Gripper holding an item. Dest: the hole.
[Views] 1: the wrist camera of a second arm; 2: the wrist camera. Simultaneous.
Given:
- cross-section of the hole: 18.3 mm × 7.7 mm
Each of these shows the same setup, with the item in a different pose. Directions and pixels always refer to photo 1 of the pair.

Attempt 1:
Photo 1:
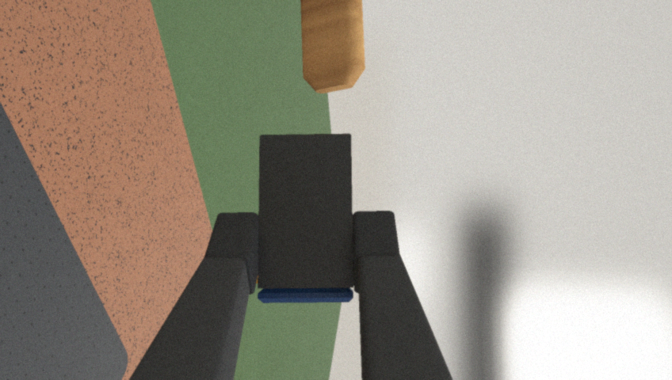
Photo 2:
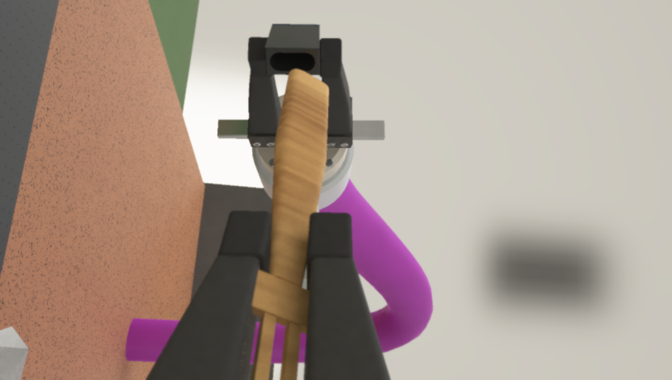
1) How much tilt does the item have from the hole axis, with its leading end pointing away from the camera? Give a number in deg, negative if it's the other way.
+3
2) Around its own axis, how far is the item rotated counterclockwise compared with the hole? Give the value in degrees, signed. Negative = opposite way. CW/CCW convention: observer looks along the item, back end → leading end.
-29
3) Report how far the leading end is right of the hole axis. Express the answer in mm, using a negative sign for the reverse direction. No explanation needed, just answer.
+7
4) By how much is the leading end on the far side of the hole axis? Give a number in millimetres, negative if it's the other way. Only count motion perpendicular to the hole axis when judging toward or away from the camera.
-3

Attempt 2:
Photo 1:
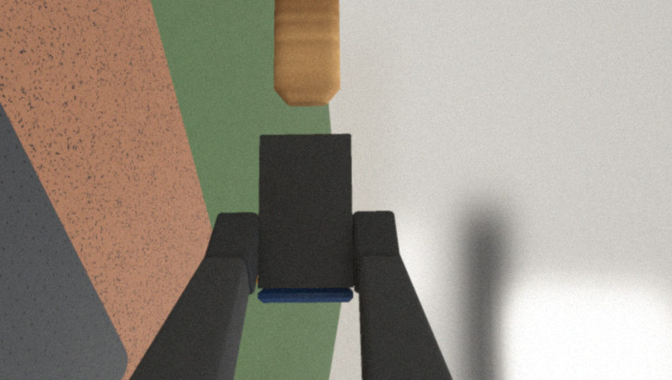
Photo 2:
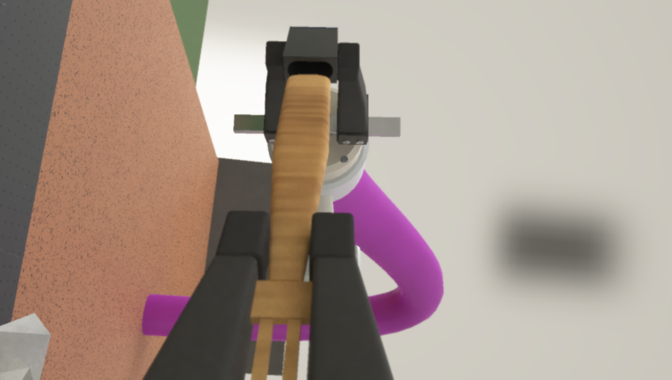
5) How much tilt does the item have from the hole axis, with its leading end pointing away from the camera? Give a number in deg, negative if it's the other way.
0
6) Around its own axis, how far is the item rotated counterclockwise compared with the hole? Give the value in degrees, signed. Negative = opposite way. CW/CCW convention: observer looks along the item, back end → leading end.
0
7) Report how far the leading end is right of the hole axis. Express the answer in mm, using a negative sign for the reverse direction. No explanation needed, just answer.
0
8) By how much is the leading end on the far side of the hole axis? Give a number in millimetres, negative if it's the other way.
0

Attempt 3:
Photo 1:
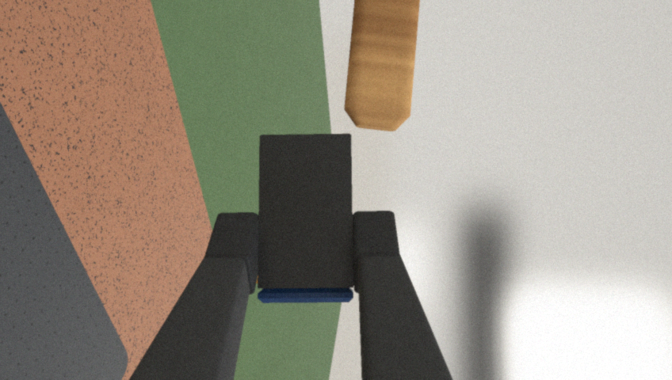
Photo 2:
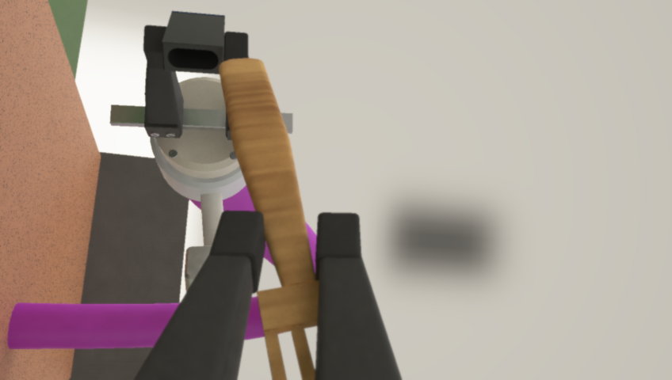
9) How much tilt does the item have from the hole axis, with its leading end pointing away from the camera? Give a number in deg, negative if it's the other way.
+3
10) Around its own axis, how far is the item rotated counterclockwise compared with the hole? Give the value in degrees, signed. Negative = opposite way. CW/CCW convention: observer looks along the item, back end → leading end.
+6
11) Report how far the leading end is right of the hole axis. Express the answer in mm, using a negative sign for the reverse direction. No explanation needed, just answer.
+17
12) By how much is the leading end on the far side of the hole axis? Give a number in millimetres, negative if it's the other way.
+1

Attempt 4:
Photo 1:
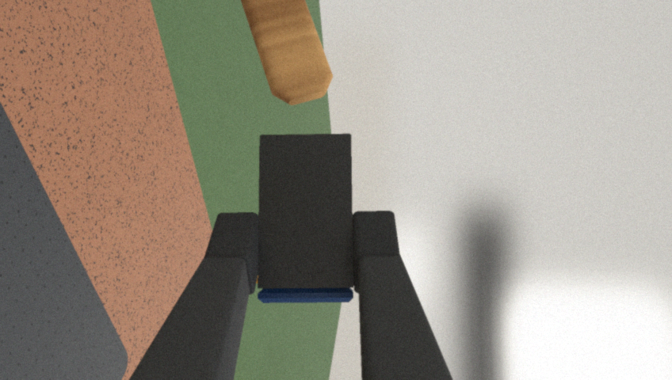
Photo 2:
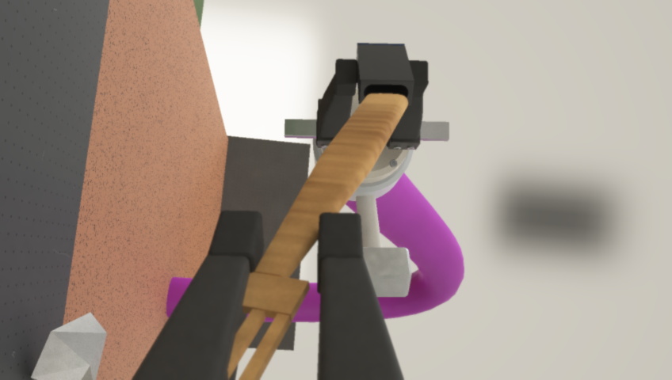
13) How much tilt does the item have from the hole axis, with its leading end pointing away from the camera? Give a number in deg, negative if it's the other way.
-8
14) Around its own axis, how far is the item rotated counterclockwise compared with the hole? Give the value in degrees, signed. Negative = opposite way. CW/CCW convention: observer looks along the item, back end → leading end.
+7
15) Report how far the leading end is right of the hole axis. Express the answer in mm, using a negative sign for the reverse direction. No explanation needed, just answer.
0
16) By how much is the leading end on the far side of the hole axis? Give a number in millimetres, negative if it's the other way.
+4
